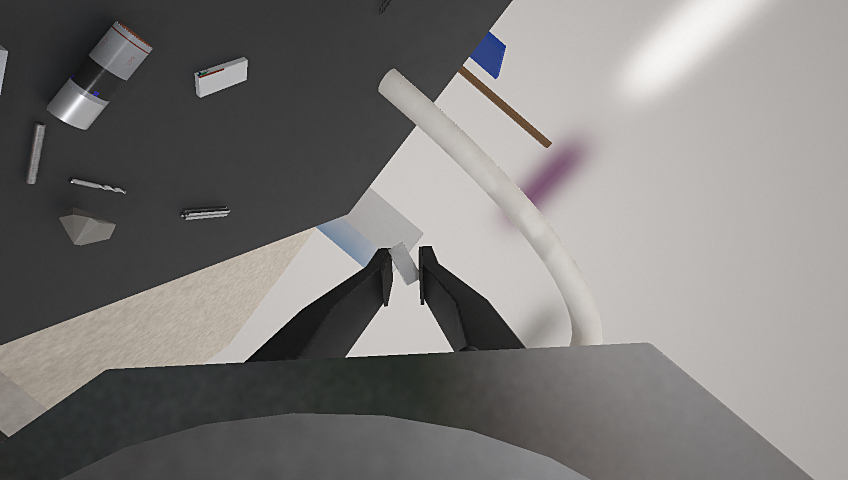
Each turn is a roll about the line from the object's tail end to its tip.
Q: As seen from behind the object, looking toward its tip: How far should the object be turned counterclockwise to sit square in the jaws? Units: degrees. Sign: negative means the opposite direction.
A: -26
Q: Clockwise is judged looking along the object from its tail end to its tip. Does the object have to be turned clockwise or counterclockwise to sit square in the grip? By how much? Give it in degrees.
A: Clockwise, 26 deg
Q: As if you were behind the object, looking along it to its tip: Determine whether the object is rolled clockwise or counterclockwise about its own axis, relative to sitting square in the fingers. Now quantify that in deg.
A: Counterclockwise, 26 deg
